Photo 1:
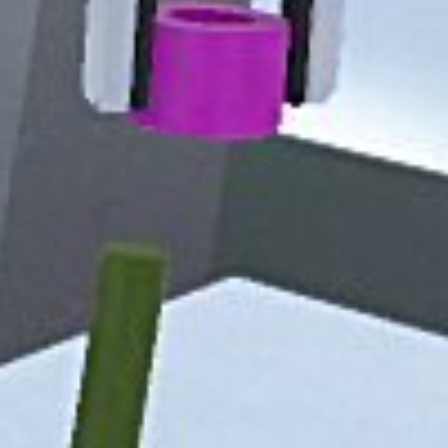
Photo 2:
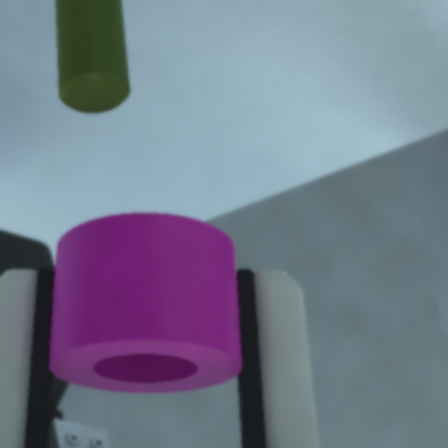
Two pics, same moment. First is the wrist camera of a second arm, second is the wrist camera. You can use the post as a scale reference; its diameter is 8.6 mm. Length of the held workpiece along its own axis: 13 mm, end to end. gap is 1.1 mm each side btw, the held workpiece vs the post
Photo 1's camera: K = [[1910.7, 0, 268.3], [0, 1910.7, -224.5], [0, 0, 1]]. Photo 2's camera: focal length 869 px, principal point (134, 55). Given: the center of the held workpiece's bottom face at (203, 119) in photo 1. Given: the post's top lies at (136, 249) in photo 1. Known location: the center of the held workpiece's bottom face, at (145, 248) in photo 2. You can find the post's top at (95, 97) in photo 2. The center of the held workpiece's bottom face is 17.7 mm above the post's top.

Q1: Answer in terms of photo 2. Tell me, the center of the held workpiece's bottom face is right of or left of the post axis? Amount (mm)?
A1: 4.4 mm right

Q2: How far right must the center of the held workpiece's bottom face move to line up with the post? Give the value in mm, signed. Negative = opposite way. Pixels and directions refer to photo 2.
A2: -4.4

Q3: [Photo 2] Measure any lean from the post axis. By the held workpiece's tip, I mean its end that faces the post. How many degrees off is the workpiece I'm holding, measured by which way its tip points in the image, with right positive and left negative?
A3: 5°

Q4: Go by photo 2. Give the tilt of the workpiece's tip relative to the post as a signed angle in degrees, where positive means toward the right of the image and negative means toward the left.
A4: +5°

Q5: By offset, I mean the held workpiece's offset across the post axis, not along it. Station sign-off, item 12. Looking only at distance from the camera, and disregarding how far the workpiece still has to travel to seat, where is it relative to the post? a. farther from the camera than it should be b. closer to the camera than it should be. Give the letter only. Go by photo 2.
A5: a

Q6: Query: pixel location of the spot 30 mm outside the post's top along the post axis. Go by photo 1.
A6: (174, 13)

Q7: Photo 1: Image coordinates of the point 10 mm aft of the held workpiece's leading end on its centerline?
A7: (209, 40)

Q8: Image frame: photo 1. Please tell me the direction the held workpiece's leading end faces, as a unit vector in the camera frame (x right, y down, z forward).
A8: [-0.08, 1.00, 0.04]

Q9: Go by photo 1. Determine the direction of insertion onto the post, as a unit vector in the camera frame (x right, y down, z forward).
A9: [-0.16, 0.99, 0.00]

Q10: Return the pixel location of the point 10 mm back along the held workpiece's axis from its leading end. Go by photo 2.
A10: (145, 339)

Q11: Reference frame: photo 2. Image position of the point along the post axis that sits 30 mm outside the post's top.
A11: (112, 354)

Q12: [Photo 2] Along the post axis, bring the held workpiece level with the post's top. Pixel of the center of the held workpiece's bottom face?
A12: (132, 111)

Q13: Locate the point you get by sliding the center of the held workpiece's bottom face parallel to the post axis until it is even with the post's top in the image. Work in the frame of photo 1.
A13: (180, 259)

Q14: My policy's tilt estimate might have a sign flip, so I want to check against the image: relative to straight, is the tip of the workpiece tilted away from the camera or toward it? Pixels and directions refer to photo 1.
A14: The tip is tilted away from the camera.

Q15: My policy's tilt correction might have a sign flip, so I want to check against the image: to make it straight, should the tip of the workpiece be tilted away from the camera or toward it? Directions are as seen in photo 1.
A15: The tip should be tilted toward the camera.
